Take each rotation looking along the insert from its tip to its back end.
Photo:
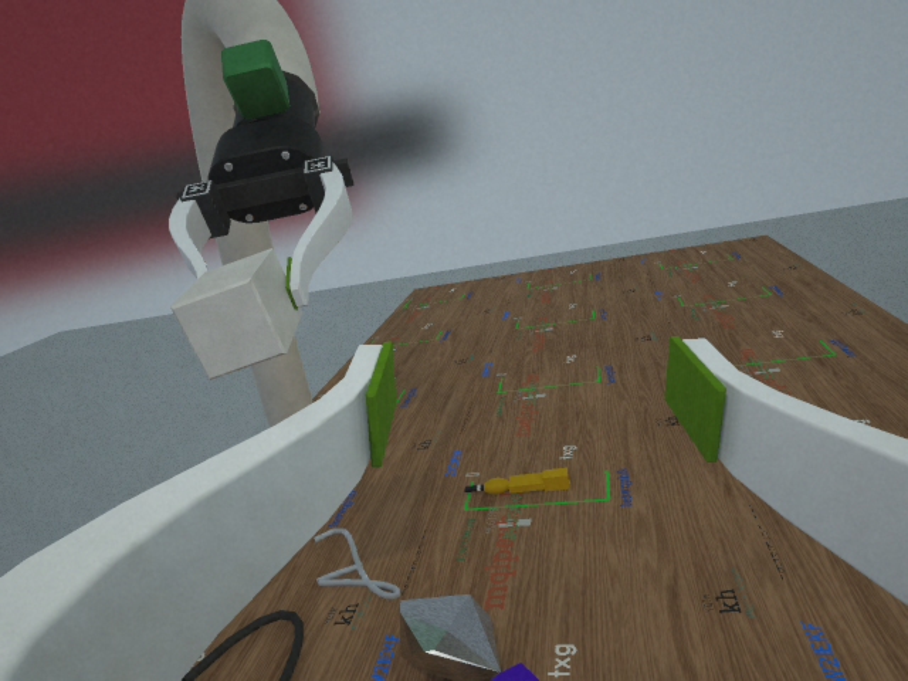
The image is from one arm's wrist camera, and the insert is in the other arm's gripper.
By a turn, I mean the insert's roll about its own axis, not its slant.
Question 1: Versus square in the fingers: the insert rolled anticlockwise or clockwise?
Anticlockwise
